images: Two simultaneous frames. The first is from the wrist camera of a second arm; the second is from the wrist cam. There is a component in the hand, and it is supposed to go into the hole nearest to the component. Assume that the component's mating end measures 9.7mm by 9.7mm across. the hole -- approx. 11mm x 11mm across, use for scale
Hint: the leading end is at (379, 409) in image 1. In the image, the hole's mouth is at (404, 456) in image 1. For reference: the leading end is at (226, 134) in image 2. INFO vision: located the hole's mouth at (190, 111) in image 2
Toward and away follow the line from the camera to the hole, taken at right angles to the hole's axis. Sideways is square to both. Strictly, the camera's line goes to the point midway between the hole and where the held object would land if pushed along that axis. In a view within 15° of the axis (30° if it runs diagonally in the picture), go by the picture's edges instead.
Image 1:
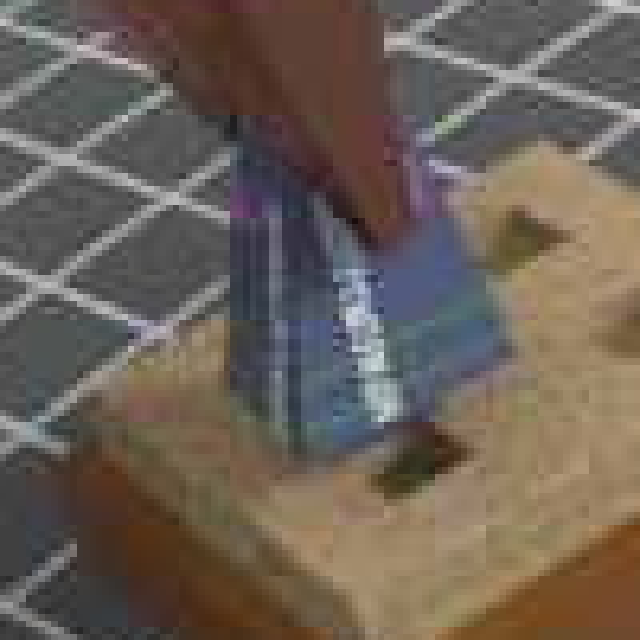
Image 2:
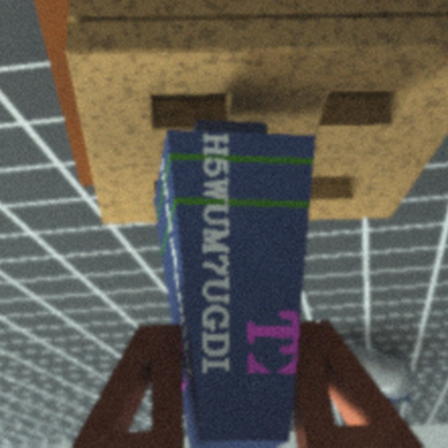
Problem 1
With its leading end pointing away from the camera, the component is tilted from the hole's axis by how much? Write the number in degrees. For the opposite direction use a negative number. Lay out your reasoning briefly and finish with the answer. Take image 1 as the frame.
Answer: If it were straight, the component would be seen about 55° from end-on
It's seen about 54° from end-on
Its tail end leans 55 - 54 = 1° nearer to the camera, so its leading end points further from the camera
Final answer: +1
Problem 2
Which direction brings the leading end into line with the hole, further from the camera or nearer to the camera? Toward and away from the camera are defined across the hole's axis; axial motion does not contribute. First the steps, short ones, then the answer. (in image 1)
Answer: Image 1: leading end at (379, 409), hole at (404, 456)
Image 2: leading end at (226, 134), hole at (190, 111)
Let g be the gap along the axis, d the offset away from image 1's camera, and s the offset to the right in image 1
s ≈ -1.5 mm
In image 1 it looks 5.4 mm out along the axis: 0.8 g + 0.59 d = 5.4
In image 2 it looks 4.9 mm across the axis (right is positive): 0.87 d - 0.49 s = 4.9
Solving: g = 3.2 mm, d = 4.8 mm
Final answer: Nearer
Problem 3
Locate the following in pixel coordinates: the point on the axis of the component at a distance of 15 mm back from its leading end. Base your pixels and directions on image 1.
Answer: (354, 291)
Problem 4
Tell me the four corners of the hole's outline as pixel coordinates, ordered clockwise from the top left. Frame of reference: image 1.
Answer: (332, 460), (417, 410), (478, 453), (392, 505)
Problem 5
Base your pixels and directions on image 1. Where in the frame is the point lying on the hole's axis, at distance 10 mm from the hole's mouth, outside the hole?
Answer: (387, 378)
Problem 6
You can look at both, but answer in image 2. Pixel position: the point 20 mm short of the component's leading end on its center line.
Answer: (231, 285)
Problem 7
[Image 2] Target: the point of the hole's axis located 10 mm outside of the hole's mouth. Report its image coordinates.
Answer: (192, 181)
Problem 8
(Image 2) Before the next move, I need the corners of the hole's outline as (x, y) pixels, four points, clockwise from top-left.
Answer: (150, 94), (232, 93), (227, 127), (151, 129)
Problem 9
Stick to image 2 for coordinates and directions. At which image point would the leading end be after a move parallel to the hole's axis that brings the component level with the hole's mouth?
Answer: (225, 113)
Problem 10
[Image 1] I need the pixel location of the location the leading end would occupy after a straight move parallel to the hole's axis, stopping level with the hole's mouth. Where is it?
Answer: (384, 434)
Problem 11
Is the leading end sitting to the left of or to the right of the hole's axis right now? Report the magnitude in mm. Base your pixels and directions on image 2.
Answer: 4.9 mm right
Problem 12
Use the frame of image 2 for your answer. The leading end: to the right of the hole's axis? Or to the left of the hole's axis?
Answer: Right
